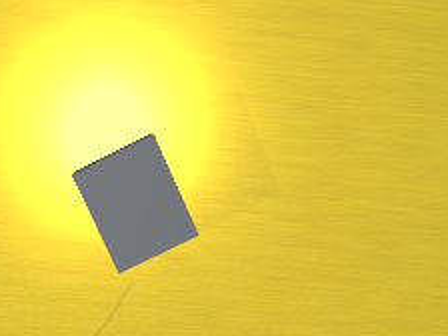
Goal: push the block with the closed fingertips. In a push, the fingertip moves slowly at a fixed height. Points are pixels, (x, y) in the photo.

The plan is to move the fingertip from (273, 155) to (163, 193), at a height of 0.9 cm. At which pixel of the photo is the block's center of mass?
(135, 203)

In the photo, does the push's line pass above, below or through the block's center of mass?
Through it

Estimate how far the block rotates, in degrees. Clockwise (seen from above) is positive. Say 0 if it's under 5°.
0
